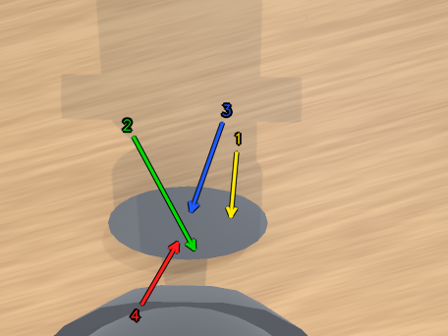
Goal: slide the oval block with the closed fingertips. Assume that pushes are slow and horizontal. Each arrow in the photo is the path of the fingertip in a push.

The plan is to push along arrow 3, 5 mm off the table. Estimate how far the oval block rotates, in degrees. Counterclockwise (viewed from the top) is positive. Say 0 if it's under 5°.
0
